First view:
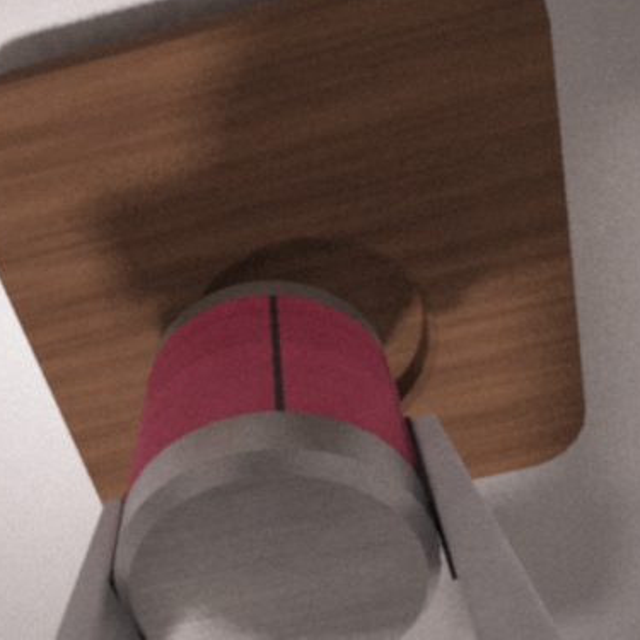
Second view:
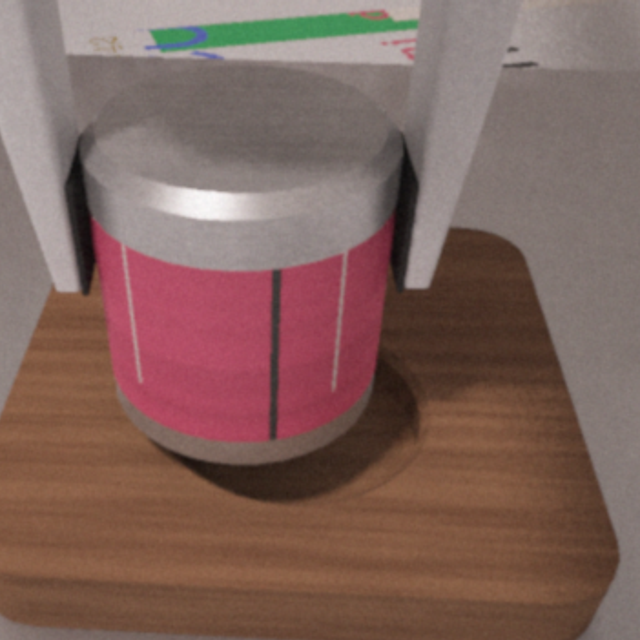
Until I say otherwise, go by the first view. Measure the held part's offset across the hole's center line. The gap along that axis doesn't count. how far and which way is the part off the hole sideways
7.8 mm left
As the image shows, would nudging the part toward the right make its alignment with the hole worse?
No
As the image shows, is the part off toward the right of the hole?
No
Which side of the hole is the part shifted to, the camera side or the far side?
The far side, 1.5 mm.
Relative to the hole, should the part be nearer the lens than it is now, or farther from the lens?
Nearer
